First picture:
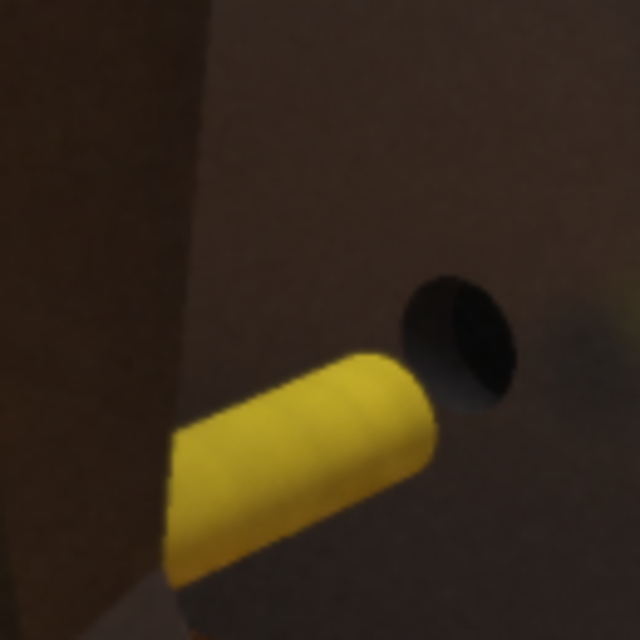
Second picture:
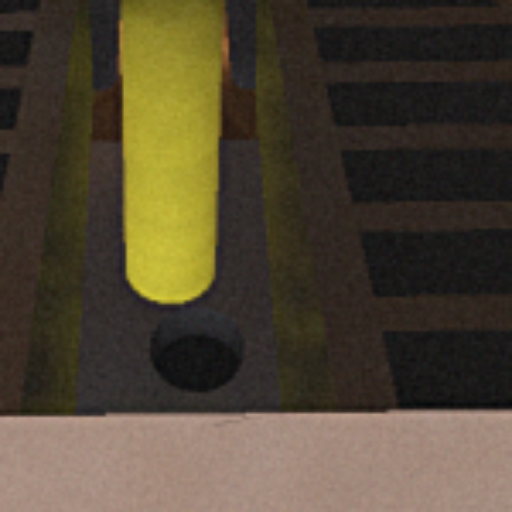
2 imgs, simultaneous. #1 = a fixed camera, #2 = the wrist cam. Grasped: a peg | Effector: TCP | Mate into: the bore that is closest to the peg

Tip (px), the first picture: (382, 415)
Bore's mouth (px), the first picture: (458, 345)
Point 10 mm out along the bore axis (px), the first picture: (353, 372)
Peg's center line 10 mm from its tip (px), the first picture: (270, 467)
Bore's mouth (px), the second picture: (197, 348)
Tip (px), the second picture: (170, 266)
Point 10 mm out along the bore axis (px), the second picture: (197, 290)
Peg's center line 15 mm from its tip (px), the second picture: (171, 147)
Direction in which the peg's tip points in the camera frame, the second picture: [0.00, 0.77, 0.64]
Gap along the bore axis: 10.3 mm
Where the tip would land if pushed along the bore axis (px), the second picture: (171, 327)
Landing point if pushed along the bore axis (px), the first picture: (489, 386)

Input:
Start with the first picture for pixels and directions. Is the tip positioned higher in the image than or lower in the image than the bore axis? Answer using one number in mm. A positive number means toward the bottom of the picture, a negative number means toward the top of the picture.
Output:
2.9

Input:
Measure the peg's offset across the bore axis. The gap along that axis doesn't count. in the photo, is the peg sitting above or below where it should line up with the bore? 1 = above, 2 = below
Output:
2

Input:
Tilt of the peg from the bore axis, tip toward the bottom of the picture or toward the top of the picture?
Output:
Up

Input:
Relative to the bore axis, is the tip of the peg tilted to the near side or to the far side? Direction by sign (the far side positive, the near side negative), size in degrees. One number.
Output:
-3.5

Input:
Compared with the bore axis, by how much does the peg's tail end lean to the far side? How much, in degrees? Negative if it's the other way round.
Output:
3.5

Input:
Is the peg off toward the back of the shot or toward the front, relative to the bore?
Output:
Toward the front
